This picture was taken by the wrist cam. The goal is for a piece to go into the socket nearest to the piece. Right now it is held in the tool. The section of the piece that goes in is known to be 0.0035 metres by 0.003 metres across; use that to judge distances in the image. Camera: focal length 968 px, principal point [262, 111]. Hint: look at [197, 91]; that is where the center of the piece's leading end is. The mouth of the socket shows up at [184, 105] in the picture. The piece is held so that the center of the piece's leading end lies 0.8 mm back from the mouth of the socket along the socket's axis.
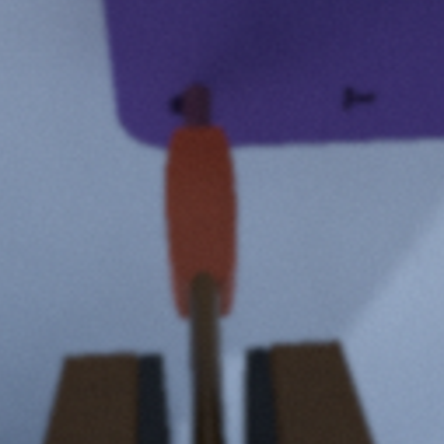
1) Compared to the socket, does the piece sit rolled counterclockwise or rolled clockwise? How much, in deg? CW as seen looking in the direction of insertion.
Unclear from this view: somewhere between 21° clockwise and 17° counterclockwise. I'd look again from closer, or from another side.

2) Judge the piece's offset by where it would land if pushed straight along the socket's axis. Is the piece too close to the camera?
Yes.
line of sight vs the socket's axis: 45°
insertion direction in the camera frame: [-0.07, -0.71, 0.70]
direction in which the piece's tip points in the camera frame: [-0.07, -0.71, 0.70]
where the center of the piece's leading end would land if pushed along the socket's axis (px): [196, 86]
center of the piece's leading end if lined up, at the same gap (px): [184, 110]
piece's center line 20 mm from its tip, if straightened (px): [202, 232]
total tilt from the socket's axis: 0°
